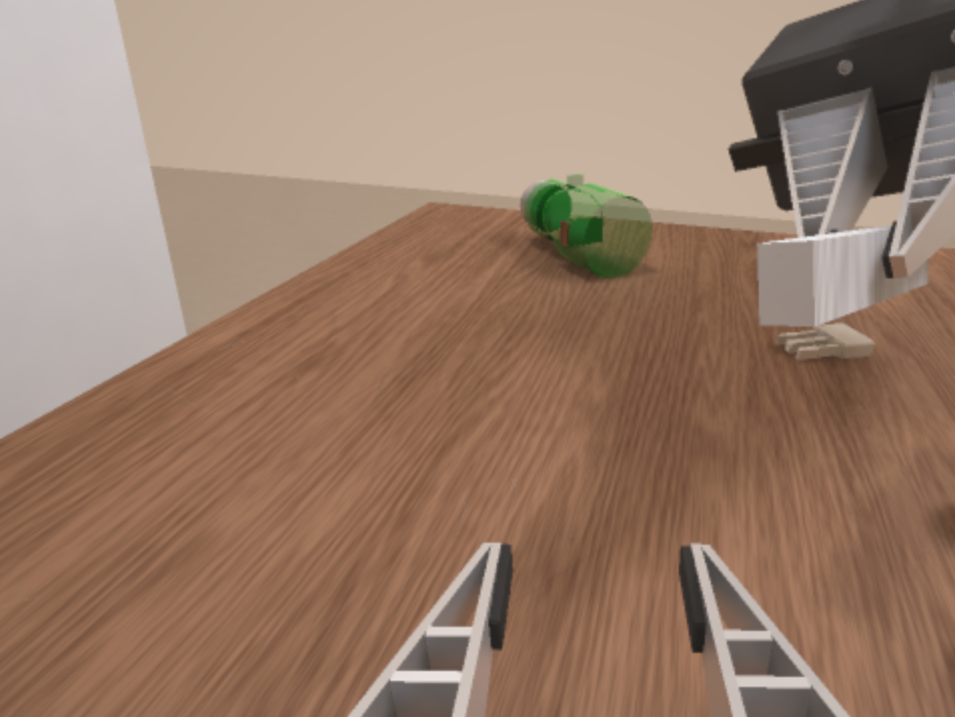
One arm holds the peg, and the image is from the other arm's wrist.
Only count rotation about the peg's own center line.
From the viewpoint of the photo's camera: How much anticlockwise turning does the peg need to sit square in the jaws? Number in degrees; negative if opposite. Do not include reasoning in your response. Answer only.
4
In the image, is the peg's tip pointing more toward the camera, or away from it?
Toward
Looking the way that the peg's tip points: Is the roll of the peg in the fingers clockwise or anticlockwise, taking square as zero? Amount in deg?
Anticlockwise, 4°
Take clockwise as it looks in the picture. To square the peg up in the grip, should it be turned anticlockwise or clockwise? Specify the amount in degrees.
Anticlockwise, 4°
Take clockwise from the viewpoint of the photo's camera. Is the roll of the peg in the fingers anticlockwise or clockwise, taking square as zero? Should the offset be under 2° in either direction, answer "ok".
Clockwise
